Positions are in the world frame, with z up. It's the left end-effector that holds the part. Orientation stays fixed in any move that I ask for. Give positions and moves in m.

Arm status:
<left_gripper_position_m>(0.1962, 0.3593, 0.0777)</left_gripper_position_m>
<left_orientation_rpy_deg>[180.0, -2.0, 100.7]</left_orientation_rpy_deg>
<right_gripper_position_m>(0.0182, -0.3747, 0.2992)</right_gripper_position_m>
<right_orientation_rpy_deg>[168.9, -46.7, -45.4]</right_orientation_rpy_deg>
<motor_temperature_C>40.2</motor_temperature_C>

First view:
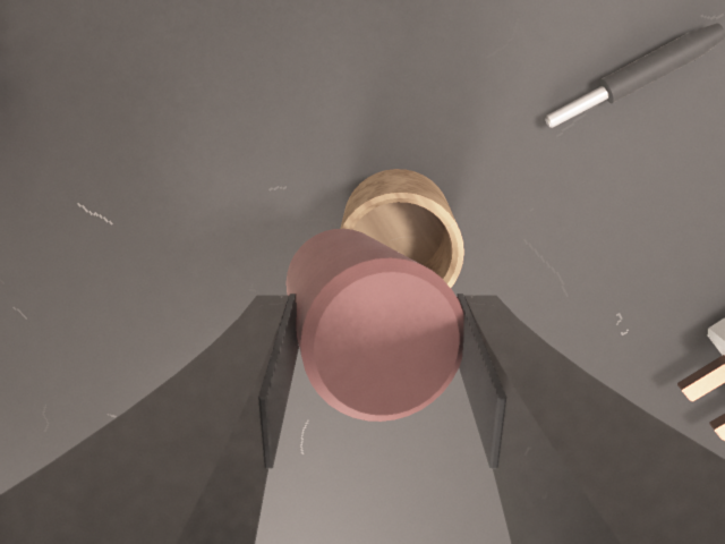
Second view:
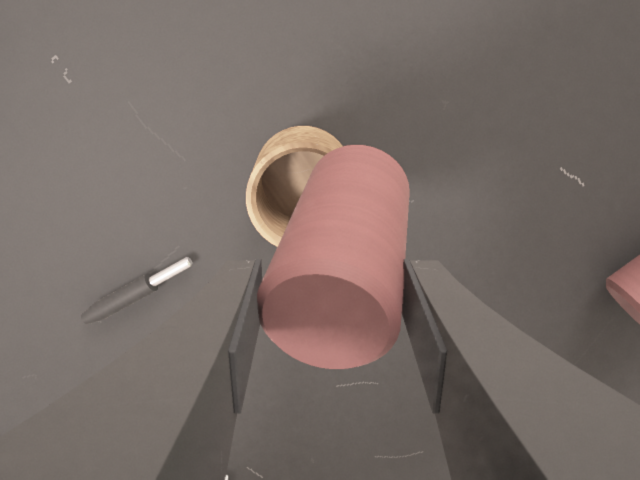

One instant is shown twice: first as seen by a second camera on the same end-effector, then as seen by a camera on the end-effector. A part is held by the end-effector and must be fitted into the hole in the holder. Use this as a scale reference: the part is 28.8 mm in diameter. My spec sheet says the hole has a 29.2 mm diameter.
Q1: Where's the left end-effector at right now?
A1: (0.1962, 0.3593, 0.0777)
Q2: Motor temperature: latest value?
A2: 40.2 C
